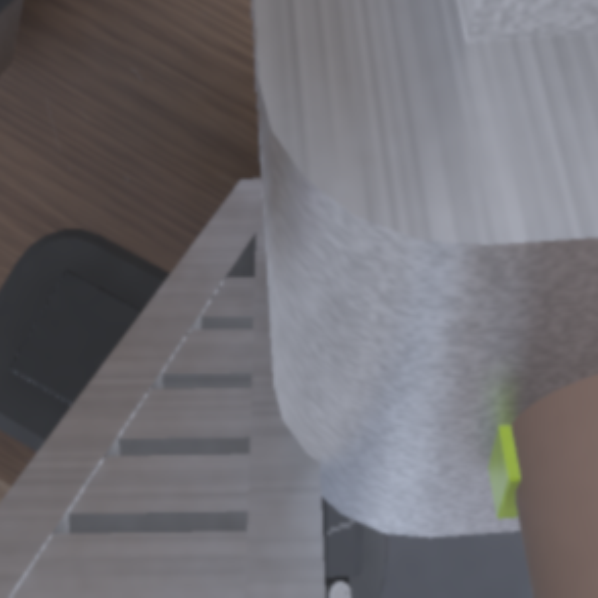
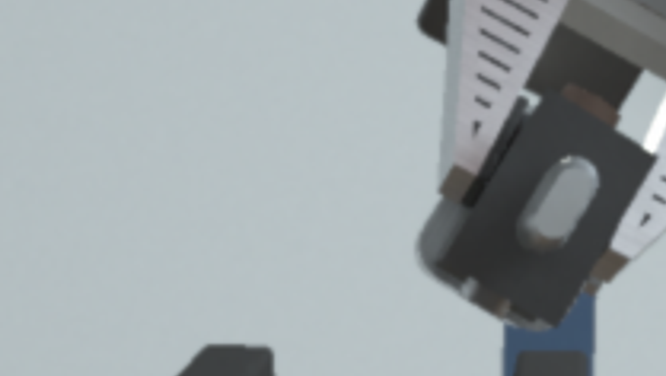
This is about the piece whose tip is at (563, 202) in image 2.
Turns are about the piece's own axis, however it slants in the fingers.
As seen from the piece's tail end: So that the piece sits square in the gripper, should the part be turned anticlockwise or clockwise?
Clockwise

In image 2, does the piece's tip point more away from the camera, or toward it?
Toward

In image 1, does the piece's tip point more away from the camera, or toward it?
Away
